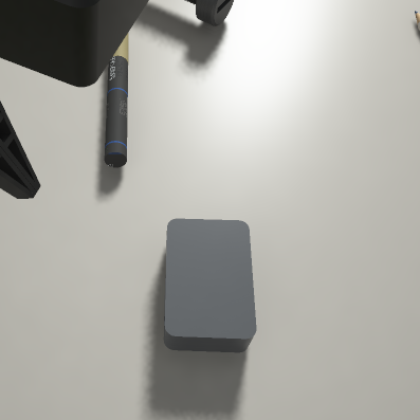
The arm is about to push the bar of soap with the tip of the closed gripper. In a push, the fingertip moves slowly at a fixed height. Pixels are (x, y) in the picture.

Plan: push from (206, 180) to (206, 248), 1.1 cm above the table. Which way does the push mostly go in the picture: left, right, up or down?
down

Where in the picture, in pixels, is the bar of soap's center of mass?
(207, 283)

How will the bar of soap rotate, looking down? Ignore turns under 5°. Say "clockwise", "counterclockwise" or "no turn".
no turn
